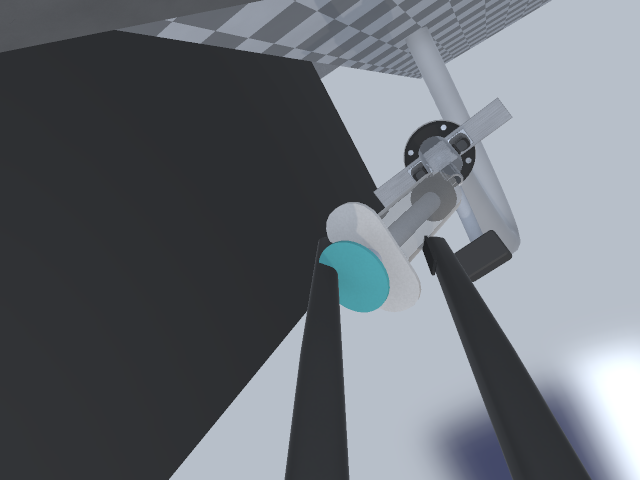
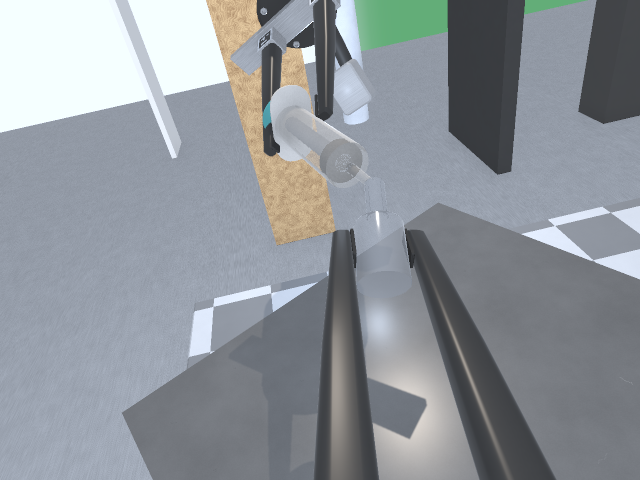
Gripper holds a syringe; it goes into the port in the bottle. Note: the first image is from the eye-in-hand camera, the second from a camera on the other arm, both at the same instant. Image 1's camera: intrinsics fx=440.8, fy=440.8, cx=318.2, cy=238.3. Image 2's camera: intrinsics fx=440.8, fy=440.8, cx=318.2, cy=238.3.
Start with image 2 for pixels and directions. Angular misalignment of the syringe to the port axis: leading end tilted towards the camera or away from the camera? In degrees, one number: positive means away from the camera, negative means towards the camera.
-18
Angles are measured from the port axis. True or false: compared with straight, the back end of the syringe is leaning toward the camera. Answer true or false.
false
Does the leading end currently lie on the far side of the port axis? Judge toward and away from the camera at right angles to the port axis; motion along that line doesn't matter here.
Yes
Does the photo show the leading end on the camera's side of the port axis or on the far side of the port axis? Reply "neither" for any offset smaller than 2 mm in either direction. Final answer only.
Far side
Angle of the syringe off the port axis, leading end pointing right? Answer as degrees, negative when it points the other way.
28
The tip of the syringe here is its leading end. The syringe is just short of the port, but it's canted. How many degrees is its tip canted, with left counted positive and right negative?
-28°
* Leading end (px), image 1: [452, 180]
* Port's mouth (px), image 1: [455, 180]
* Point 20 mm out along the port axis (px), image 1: [466, 195]
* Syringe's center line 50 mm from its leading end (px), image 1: [416, 215]
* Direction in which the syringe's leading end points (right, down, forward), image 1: [0.55, -0.41, 0.73]
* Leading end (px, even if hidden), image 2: [370, 182]
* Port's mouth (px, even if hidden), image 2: [374, 183]
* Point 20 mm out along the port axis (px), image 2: [370, 151]
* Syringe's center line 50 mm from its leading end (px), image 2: [322, 147]
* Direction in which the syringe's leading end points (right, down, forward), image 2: [0.42, 0.48, -0.77]
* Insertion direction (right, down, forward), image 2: [0.00, 0.81, -0.58]
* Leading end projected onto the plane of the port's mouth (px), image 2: [370, 187]
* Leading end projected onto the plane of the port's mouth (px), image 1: [450, 178]
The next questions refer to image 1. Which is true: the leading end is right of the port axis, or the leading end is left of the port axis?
Left
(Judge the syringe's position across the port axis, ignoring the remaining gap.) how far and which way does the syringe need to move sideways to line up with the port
2.8 mm right
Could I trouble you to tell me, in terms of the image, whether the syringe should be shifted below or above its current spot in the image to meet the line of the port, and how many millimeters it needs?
Below, 1.2 mm
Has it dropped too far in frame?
No
